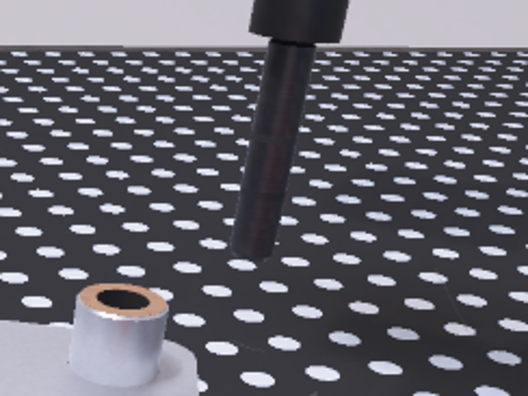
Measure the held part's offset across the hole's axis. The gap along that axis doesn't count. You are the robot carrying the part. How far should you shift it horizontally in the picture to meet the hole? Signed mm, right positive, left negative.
-16.0 mm
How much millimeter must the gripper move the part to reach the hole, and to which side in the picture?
16.0 mm to the left
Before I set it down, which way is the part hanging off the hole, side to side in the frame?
Right
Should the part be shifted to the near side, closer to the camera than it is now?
Yes
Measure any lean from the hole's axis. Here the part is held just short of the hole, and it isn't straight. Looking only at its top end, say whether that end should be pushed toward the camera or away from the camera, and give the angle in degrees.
Toward the camera, 3°
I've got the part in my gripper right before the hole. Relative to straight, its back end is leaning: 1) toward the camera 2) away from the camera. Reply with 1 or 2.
2
